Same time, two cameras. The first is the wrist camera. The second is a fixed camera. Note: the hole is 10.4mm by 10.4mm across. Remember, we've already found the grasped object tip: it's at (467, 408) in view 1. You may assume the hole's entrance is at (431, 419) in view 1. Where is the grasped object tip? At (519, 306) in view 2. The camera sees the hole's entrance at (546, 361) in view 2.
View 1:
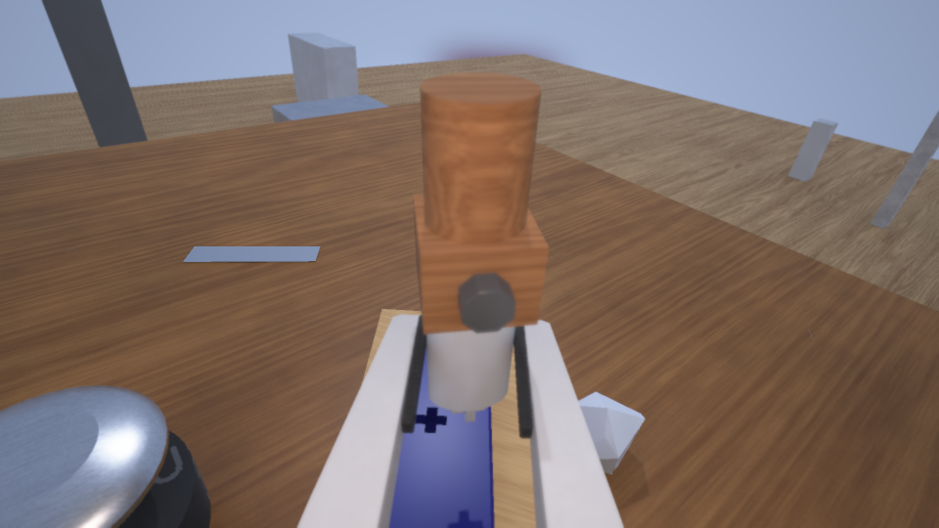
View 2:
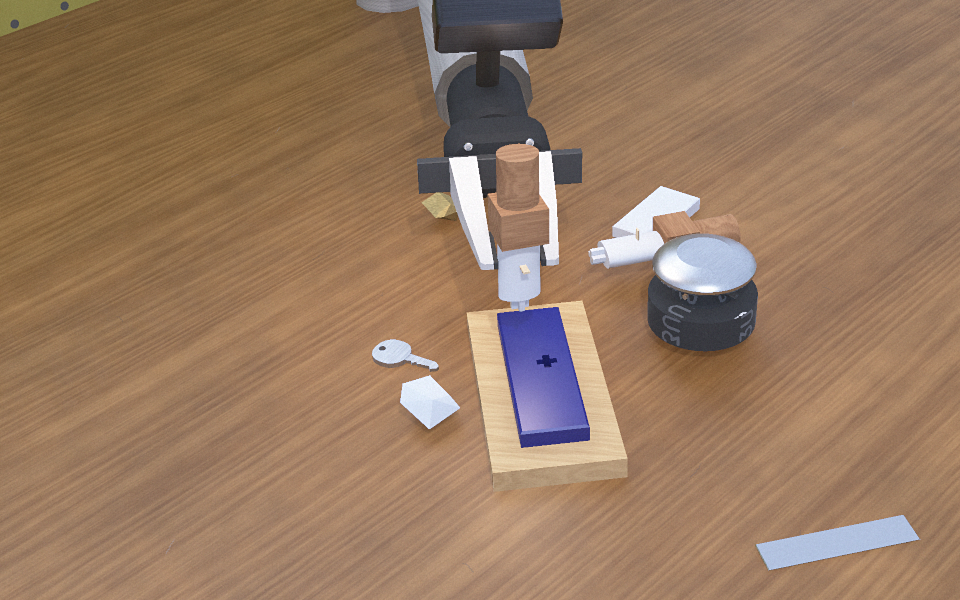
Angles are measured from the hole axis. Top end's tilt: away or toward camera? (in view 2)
away

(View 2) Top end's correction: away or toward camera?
toward

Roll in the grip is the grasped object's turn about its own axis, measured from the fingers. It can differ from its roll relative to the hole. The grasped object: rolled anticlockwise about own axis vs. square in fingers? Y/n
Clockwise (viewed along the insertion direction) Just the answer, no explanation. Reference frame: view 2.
yes

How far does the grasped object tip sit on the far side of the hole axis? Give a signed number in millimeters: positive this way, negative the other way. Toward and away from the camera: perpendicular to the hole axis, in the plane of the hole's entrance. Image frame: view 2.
13.6

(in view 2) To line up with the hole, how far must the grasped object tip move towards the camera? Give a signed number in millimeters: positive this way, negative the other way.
13.6

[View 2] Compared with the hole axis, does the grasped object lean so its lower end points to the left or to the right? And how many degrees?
1.3° left

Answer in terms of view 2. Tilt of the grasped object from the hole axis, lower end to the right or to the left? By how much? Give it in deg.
1.3° left

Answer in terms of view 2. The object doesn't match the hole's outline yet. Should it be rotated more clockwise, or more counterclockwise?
It should be rotated more clockwise.

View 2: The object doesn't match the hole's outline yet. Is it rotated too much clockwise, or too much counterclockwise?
It's rotated too much counterclockwise.

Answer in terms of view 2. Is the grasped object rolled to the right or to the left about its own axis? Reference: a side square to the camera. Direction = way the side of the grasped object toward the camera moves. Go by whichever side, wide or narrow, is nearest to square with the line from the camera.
right
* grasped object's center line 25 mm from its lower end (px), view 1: (470, 344)
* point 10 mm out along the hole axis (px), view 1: (431, 399)
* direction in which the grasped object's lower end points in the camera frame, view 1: [-0.03, 0.81, 0.58]
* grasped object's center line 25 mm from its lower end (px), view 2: (519, 264)
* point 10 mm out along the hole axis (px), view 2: (546, 345)
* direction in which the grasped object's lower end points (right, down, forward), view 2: [0.03, 0.84, 0.55]
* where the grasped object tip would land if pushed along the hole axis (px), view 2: (521, 345)
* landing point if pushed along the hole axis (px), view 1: (463, 461)

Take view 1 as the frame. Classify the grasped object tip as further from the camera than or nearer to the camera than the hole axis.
nearer

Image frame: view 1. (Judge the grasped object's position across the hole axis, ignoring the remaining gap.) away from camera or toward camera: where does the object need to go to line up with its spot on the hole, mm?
away from camera, 15.1 mm
